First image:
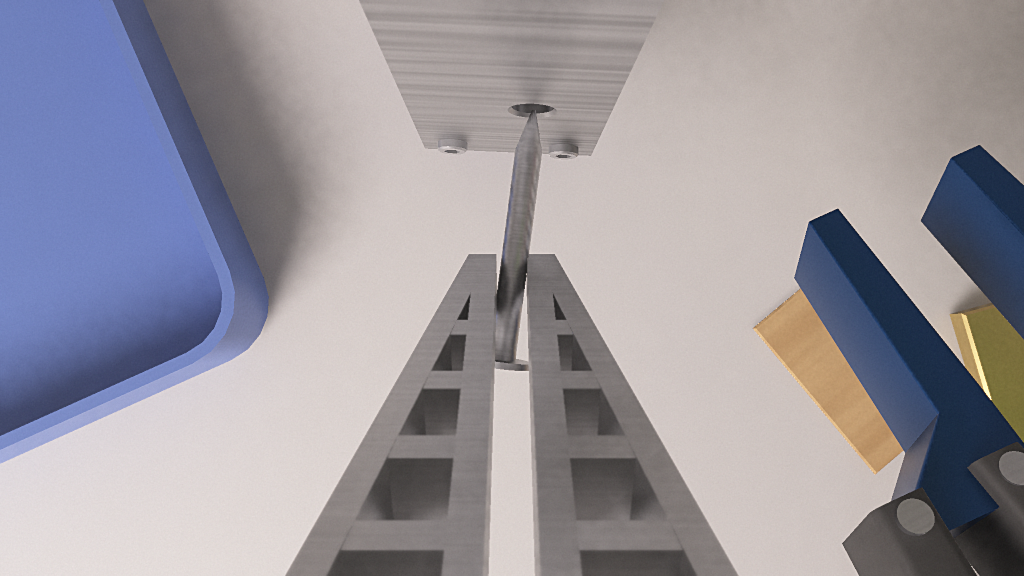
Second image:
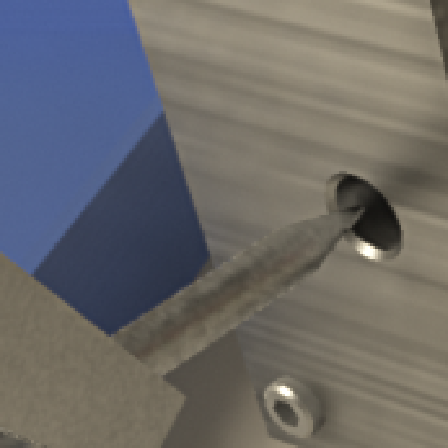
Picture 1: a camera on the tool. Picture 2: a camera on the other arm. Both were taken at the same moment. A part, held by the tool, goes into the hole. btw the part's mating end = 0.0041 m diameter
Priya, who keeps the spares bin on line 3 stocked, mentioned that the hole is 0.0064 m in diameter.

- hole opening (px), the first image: (532, 111)
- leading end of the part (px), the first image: (533, 110)
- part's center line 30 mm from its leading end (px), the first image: (508, 309)
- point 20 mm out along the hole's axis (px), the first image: (527, 242)
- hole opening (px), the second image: (363, 217)
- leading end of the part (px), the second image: (360, 208)
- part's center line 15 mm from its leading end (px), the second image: (197, 316)
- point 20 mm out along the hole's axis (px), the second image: (152, 356)
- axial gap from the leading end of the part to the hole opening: 0.2 mm
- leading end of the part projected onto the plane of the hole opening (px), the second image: (362, 207)
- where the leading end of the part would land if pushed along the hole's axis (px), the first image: (533, 109)
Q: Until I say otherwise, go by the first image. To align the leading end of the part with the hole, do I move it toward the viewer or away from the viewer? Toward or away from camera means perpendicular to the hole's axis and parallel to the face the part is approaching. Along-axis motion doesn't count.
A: away
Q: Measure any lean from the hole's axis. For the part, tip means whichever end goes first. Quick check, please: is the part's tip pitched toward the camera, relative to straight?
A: Yes
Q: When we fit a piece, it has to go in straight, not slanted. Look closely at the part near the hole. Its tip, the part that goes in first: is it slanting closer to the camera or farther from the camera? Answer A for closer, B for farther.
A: A
